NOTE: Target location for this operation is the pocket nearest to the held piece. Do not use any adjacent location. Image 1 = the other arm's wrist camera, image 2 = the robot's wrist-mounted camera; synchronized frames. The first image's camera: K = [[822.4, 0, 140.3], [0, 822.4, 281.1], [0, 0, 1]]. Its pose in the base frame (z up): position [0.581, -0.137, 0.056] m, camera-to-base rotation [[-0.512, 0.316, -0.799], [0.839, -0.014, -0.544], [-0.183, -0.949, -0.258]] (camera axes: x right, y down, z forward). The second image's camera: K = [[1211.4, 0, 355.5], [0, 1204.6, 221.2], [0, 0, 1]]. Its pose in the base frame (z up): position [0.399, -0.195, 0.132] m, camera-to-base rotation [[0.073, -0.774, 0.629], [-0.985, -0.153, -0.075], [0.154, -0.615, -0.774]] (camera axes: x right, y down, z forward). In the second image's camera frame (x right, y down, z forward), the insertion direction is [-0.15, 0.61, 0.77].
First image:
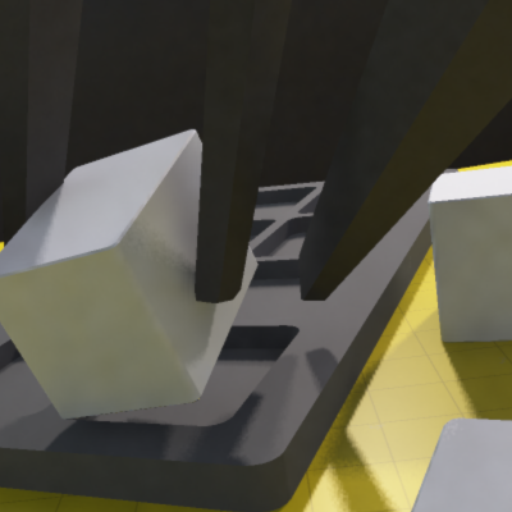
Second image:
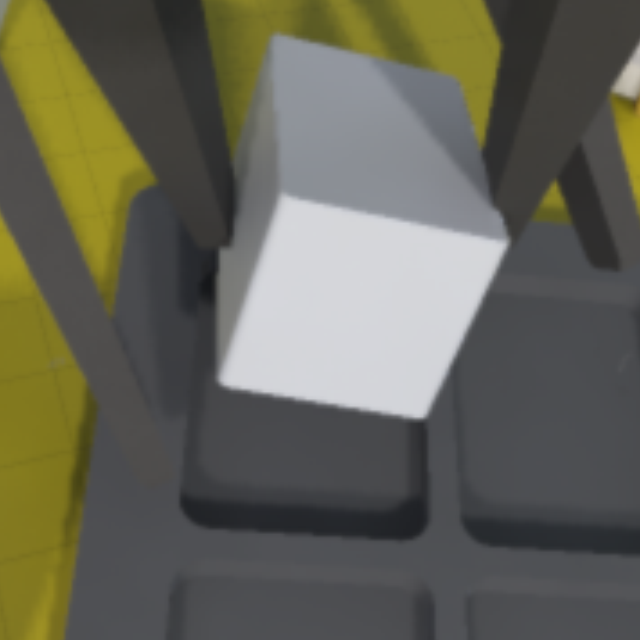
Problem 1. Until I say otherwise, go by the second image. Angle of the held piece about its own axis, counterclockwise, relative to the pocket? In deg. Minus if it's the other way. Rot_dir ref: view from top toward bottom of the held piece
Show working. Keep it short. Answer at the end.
Across its bottom, its midline runs from (217, 285) to (408, 321)
Matched to the pocket, that would run from (217, 284) to (409, 322)
So it's rolled about 1° counterclockwise
Final answer: 1
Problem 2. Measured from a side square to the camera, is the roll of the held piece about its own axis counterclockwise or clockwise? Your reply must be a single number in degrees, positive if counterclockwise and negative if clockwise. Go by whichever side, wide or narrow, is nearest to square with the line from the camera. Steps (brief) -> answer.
Across its bottom, its midline runs from (217, 285) to (408, 321)
Square to the camera, that would run from (221, 268) to (408, 338)
So it's rolled about 16° counterclockwise
Final answer: 16
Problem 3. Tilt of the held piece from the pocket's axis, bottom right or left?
left
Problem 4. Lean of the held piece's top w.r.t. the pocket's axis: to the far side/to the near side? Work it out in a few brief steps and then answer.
If it were straight, the held piece would be seen about 35° from end-on
It's seen about 53° from end-on
Its top leans 53 - 35 = 18° to the far side, so its bottom points to the near side
Final answer: far side
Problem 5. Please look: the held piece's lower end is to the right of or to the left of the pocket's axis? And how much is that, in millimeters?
left, 1.6 mm
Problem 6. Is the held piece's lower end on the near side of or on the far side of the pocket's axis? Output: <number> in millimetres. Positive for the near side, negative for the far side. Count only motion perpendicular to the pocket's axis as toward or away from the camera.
-6.1
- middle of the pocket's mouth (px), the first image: (187, 368)
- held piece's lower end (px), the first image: (165, 337)
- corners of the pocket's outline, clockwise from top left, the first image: (52, 418), (161, 326), (304, 325), (224, 427)
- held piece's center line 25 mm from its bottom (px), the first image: (90, 200)
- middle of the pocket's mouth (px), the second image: (309, 383)
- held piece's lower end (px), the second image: (315, 303)
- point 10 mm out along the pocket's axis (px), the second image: (320, 339)
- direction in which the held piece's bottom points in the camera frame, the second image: [-0.30, 0.79, 0.54]
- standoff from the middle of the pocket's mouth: 7.9 mm
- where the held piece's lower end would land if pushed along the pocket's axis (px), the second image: (307, 339)
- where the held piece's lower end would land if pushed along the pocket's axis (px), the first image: (173, 384)
